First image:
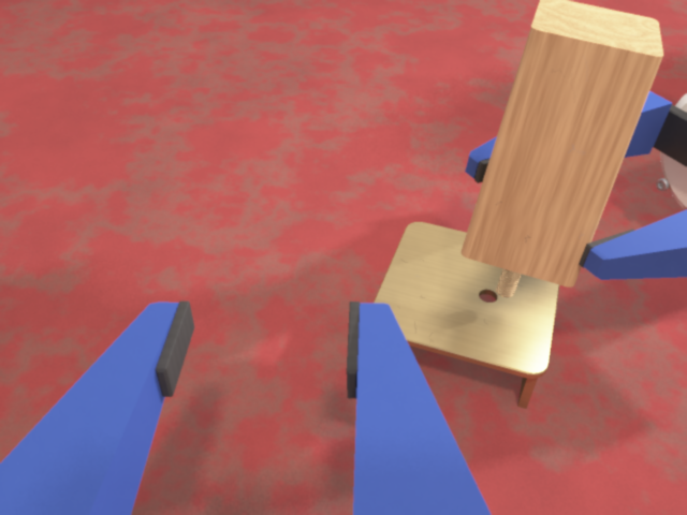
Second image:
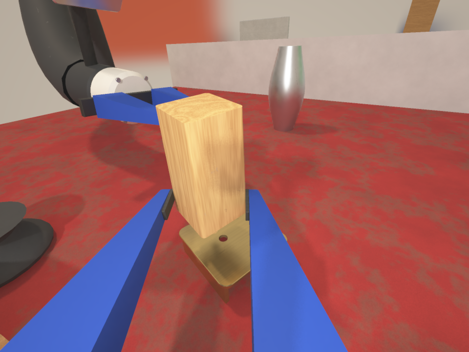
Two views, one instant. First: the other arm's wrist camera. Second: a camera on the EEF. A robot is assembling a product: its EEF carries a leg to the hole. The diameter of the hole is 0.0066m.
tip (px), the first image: (504, 292)

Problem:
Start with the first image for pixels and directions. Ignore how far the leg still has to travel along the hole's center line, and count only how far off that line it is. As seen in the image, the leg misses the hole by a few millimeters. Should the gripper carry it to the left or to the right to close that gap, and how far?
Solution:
To the left, 5.0 mm

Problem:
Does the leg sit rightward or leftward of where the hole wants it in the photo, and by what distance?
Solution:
Rightward, 5.0 mm

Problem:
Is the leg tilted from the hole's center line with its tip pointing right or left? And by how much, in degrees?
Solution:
left, 3°
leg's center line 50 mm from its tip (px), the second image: (206, 173)
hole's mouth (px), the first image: (488, 295)
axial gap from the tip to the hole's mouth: 7.4 mm
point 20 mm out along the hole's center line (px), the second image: (221, 217)
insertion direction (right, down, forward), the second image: [0.04, 0.86, 0.51]
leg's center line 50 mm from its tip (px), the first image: (550, 159)
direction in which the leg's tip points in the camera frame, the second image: [0.03, 0.81, 0.59]
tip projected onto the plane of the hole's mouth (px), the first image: (500, 307)

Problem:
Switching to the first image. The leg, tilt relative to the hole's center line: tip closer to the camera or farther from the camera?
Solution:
closer

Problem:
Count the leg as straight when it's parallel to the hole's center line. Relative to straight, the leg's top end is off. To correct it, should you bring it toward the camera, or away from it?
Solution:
toward
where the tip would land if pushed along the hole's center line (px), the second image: (214, 238)

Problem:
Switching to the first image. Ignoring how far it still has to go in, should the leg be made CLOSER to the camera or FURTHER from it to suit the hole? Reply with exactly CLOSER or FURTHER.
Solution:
FURTHER

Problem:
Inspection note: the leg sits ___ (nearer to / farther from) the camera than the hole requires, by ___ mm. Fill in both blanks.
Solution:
Nearer to, 4.1 mm
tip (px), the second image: (213, 230)
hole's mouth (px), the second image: (223, 238)
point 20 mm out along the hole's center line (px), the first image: (499, 251)
